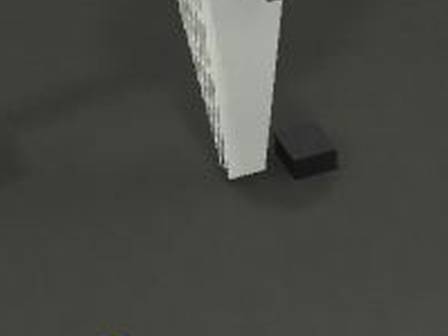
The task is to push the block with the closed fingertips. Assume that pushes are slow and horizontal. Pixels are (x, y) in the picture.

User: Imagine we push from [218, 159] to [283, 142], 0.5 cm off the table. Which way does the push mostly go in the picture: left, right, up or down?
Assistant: right

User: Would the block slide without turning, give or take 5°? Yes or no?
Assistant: No
